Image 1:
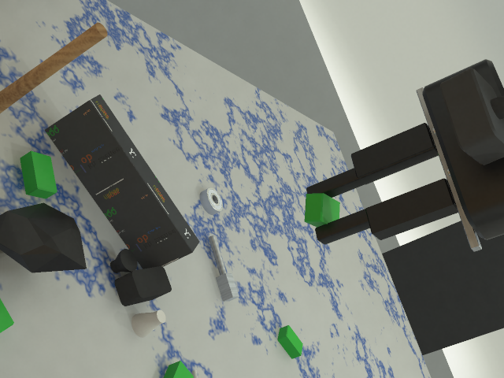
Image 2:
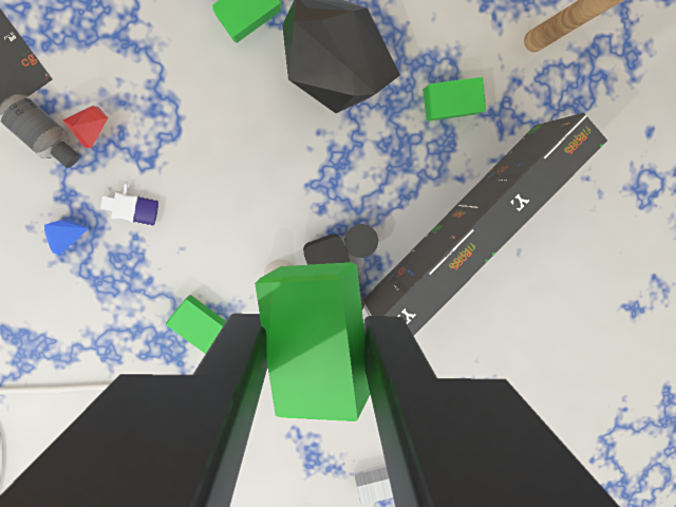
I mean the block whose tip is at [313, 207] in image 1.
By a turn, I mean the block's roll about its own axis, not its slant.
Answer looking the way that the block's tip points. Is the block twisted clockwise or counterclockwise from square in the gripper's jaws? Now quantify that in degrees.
counterclockwise, 19 deg
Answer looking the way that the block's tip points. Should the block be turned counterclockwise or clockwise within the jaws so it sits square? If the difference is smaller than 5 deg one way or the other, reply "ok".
clockwise
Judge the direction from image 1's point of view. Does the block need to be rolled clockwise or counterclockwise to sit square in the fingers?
counterclockwise
